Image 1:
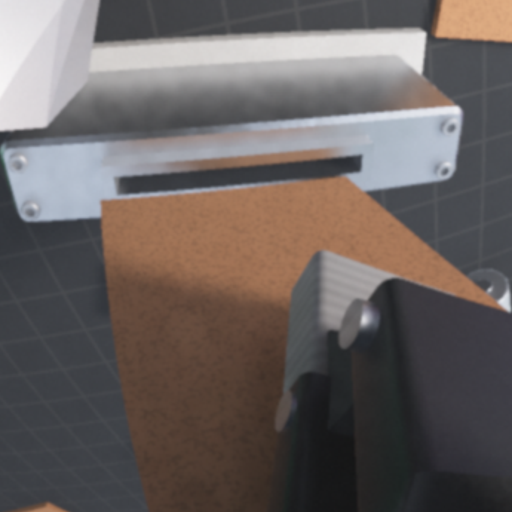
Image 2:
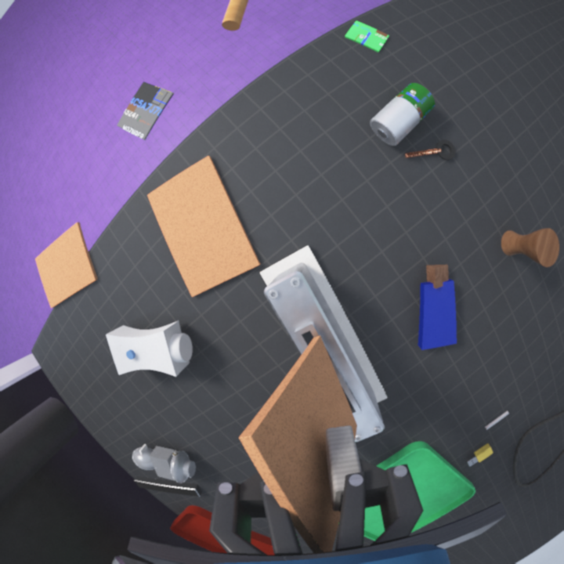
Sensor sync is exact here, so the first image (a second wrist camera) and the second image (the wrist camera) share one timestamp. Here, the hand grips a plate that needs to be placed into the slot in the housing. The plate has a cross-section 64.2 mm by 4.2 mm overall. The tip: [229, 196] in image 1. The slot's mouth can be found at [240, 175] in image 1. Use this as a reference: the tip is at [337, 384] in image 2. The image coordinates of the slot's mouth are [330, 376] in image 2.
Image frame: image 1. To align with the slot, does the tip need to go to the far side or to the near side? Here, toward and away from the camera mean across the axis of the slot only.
near side
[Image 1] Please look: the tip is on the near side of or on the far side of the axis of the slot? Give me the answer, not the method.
far side
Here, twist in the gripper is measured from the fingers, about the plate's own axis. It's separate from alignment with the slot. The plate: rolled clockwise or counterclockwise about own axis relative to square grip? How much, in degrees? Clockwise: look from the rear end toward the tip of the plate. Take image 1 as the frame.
18° counterclockwise
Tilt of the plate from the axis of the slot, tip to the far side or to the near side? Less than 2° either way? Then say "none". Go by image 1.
far side
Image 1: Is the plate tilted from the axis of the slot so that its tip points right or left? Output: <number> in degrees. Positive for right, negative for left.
-10
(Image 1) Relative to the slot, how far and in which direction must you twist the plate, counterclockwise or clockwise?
Twist it 5° counterclockwise.
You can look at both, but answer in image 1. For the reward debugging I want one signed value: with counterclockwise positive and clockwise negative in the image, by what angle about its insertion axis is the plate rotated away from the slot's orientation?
-5°
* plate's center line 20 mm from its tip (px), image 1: [252, 234]
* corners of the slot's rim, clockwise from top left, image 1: [113, 176], [362, 154], [361, 172], [116, 195]
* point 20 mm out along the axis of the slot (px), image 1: [251, 221]
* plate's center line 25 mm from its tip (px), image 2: [330, 404]
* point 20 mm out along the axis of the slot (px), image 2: [331, 393]
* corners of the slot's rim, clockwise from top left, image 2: [301, 334], [309, 330], [356, 411], [348, 415]
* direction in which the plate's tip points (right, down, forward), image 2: [0.31, -0.10, 0.94]
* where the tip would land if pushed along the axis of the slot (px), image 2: [336, 379]
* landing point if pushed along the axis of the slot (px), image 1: [227, 184]
